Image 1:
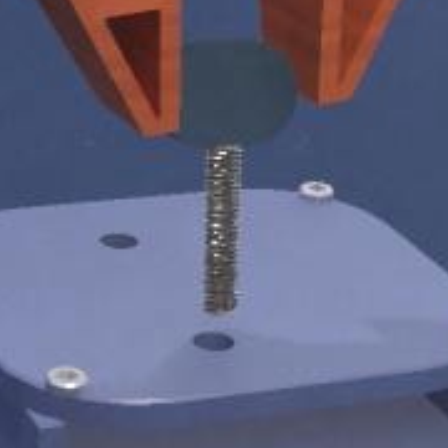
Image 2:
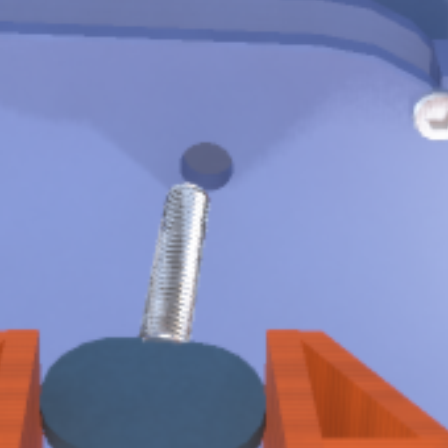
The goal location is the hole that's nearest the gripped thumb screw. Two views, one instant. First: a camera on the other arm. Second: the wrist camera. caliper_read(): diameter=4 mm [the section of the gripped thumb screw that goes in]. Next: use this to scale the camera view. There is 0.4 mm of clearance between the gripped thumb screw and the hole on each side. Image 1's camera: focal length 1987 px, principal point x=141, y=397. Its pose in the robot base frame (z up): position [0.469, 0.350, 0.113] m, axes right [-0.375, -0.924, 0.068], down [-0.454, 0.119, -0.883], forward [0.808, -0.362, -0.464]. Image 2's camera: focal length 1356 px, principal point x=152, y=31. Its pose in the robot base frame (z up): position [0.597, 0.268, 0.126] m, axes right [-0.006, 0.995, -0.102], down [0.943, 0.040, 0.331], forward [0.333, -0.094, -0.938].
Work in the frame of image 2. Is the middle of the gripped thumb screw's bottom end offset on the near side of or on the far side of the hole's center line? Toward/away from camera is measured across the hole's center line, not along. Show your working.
Image 2: tip at x=187, y=199, hole at x=206, y=167
Image 1: tip at x=219, y=311, hole at x=213, y=341
Let g be the gap along the axis, d the offset away from image 2's camera, and s the offset to the right in image 2
s ≈ -1.1 mm
In image 2 it looks 3.1 mm out along the axis: 0.43 g + 0.9 d + 0.01 s = 3.1
In image 1 it looks 3.4 mm out along the axis: 0.9 g + 0.41 d - 0.14 s = 3.4
Solving: g = 2.6 mm, d = 2.2 mm
Final answer: Far side
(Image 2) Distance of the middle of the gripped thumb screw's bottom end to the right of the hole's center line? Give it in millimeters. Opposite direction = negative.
-1.1
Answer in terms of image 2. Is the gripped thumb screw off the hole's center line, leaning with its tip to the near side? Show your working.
If it were straight, the gripped thumb screw would be seen about 27° from end-on
It's seen about 38° from end-on
Its rear end leans 38 - 27 = 11° to the far side, so its tip points to the near side
Final answer: Yes
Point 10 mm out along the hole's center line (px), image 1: x=221, y=259
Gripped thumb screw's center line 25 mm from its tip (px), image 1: x=225, y=86
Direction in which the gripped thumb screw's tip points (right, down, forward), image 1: [-0.01, 0.96, 0.28]
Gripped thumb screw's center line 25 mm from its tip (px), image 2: x=151, y=415
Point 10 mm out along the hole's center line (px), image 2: x=198, y=219
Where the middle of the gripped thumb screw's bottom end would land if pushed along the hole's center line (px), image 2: x=190, y=186
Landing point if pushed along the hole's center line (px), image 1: x=217, y=332
